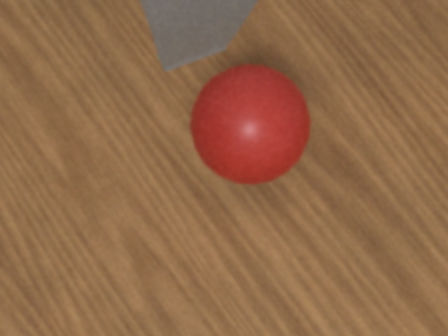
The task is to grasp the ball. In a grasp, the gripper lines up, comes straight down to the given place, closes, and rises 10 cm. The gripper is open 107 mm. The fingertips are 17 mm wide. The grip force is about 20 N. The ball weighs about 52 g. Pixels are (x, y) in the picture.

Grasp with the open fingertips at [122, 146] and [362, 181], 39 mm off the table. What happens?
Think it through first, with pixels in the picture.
Way in: clear.
The fingers overlap it by 10 mm from their tips.
They meet a corner or a slope.
That's too steep for friction to hold.
Answer: It slips out as the fingers close.
